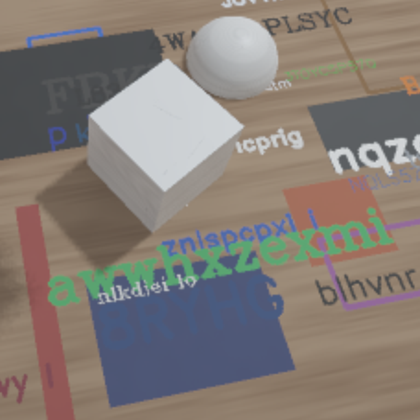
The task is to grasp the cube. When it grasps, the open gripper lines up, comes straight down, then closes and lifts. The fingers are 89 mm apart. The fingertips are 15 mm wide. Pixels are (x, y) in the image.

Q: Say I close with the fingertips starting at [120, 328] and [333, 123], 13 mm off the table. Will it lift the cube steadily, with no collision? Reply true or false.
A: false
